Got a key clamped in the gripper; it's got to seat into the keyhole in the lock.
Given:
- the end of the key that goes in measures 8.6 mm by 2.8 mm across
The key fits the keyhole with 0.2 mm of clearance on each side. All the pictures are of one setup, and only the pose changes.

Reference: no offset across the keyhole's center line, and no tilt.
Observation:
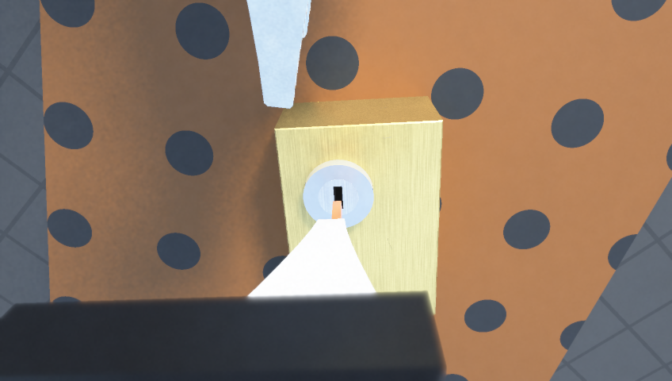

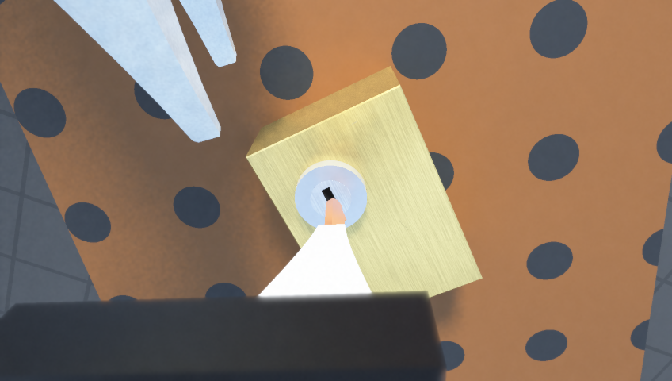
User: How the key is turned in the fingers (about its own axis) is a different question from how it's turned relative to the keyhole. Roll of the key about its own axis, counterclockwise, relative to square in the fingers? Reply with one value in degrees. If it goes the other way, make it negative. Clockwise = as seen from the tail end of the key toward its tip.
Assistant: 30

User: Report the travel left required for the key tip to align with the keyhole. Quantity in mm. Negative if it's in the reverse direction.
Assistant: 2

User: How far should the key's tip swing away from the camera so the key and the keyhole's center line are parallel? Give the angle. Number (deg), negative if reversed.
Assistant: 3

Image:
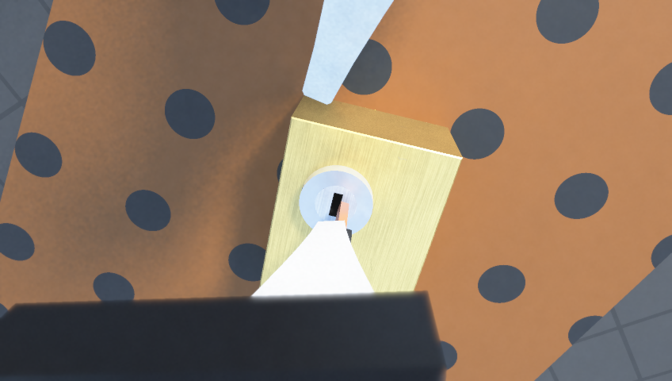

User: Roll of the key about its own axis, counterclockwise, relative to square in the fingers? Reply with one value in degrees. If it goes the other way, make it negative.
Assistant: -19

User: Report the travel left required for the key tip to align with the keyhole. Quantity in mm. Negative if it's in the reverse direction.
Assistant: 2

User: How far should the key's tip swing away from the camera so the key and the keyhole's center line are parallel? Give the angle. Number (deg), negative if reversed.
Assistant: 0

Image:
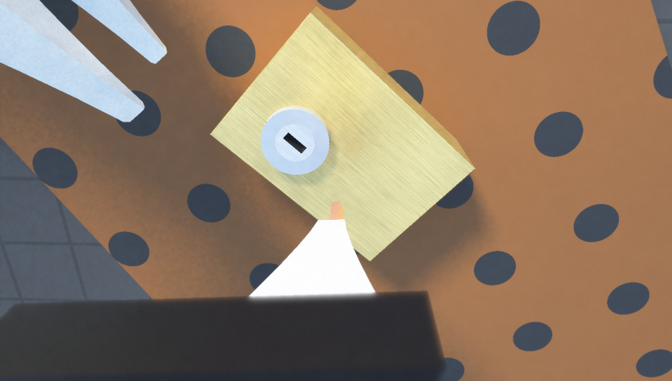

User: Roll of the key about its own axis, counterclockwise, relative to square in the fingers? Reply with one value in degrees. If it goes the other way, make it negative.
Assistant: 10

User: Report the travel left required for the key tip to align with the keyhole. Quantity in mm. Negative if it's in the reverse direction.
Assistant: 19

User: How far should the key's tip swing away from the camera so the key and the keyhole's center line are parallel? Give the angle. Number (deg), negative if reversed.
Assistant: 0

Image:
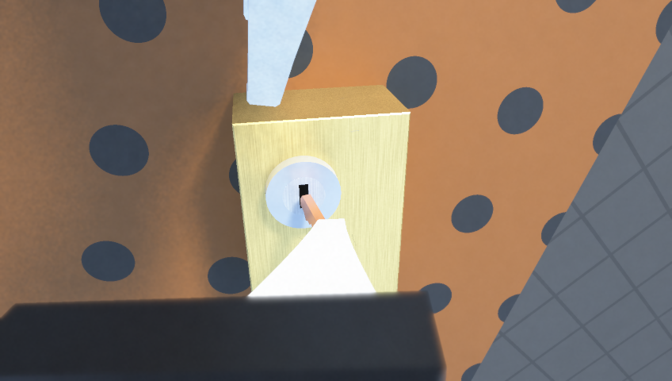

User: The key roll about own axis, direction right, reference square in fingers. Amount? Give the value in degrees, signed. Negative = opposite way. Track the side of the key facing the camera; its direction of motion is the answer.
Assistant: -1

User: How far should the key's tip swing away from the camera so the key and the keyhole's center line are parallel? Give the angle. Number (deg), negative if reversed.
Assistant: 5

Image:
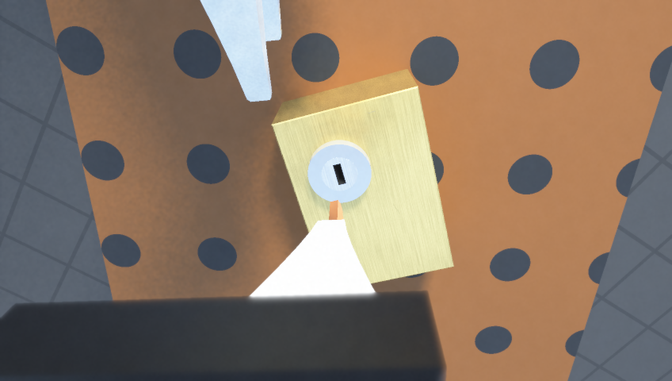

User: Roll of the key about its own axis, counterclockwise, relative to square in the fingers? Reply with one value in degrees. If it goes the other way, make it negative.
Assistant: 12

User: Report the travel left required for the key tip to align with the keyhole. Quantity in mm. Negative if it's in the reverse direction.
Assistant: 0

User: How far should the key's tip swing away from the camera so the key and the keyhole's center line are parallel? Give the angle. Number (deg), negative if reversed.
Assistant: 0

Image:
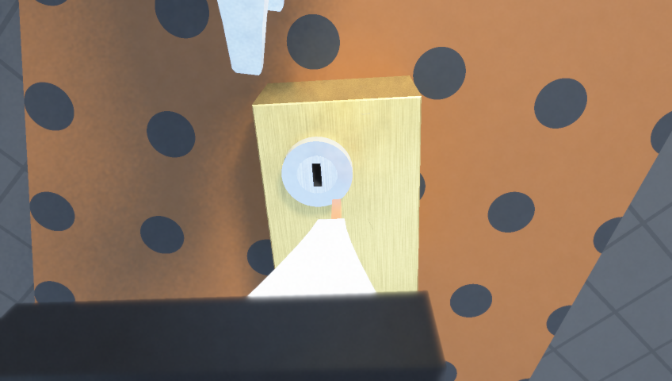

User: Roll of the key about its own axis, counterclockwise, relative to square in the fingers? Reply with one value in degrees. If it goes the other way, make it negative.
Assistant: 0

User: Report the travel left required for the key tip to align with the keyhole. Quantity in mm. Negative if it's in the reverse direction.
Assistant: 8

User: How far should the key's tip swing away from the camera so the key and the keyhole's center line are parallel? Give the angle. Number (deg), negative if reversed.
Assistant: 1

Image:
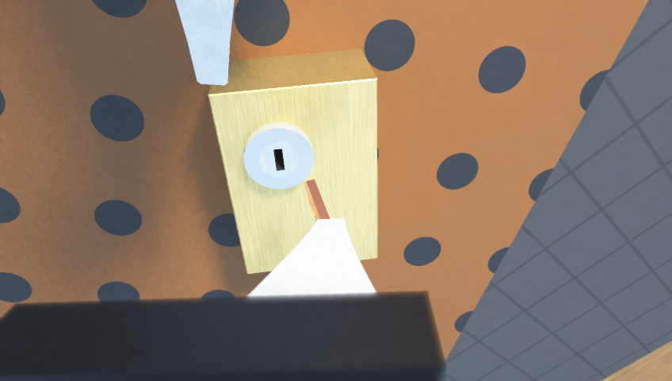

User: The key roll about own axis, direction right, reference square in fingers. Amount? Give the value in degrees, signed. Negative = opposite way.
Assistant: -3

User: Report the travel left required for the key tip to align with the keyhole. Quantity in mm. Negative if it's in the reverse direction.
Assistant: 9

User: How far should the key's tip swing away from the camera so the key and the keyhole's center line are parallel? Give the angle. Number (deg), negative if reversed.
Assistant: 11
